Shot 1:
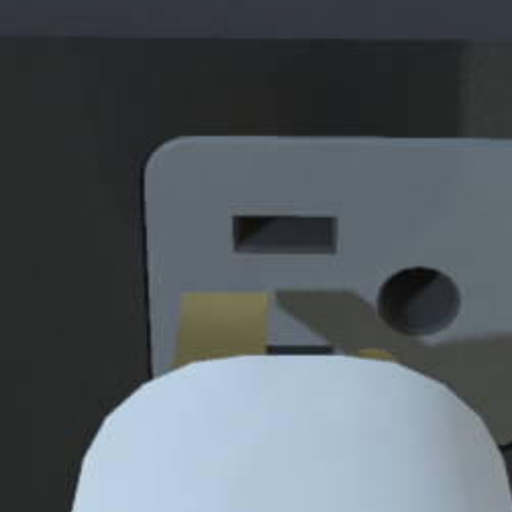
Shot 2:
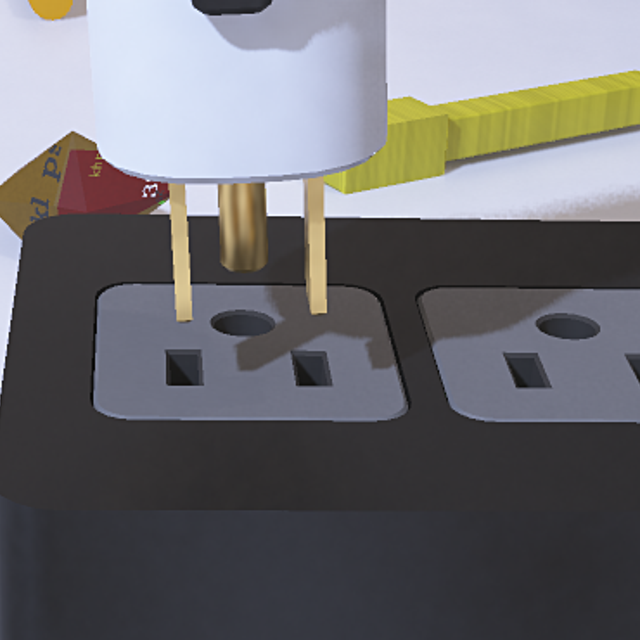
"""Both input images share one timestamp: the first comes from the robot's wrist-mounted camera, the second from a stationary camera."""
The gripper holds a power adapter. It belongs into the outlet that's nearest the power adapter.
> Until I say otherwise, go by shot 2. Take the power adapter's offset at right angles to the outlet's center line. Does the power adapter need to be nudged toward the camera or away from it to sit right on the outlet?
Away from it
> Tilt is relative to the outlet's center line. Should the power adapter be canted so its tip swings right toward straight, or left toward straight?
Left
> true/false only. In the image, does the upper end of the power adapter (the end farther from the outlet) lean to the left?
true
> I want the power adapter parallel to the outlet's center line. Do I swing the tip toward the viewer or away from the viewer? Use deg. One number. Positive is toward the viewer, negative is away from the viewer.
-0.8
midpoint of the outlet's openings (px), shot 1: x=347, y=300
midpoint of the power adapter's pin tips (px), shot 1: x=293, y=371
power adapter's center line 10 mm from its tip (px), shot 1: x=293, y=469
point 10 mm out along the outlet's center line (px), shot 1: x=350, y=391
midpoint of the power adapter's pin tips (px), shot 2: x=247, y=287
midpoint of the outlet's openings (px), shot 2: x=245, y=346
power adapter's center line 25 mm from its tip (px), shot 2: x=237, y=37
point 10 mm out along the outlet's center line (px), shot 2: x=248, y=255
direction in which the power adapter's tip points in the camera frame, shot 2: [0.03, 0.90, 0.43]
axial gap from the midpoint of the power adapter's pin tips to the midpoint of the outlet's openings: 8 mm
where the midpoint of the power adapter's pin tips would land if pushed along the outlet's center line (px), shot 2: x=245, y=364
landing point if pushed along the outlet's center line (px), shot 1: x=295, y=297
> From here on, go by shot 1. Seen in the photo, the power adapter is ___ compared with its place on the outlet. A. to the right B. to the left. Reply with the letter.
B
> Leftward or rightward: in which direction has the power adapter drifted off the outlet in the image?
Leftward
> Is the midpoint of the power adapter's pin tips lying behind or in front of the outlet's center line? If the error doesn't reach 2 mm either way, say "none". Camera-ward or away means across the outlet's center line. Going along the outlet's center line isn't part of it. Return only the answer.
none
